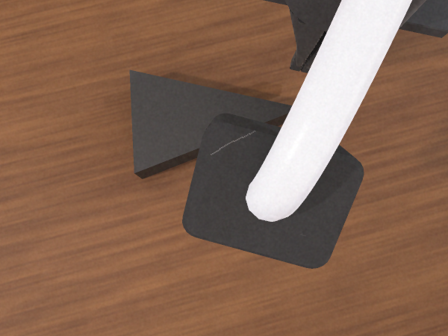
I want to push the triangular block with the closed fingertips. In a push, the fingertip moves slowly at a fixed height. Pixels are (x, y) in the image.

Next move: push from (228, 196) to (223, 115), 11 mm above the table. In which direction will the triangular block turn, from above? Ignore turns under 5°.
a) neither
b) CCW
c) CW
b
